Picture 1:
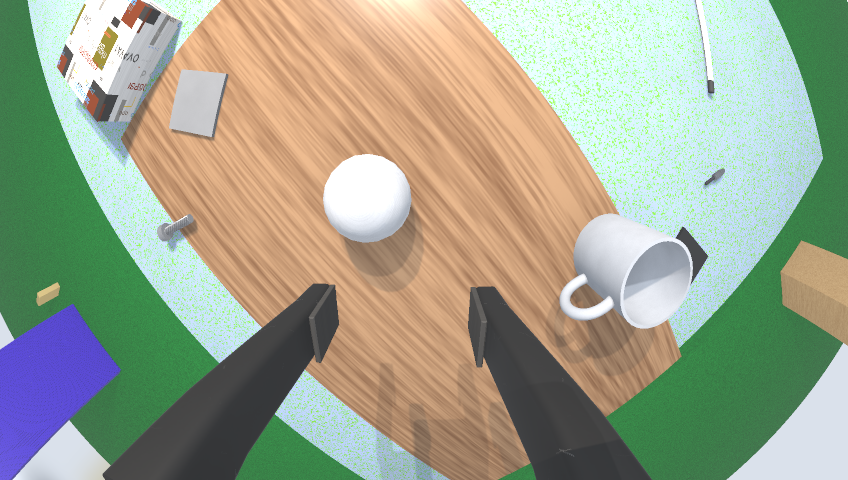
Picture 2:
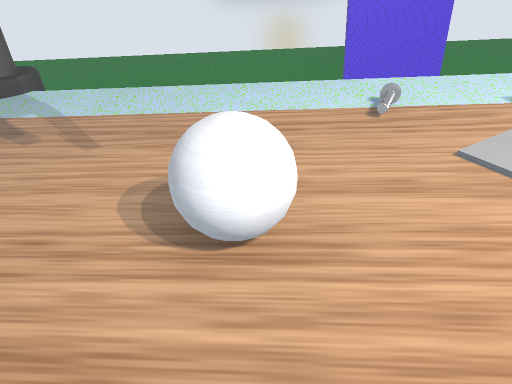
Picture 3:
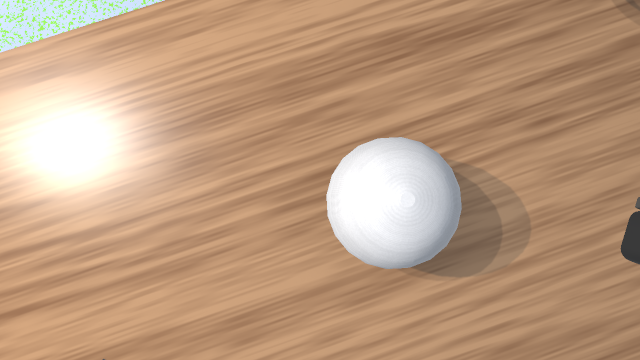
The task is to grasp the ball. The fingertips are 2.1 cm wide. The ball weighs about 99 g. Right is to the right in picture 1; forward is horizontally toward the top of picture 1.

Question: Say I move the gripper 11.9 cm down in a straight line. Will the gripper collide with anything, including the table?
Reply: Yes.
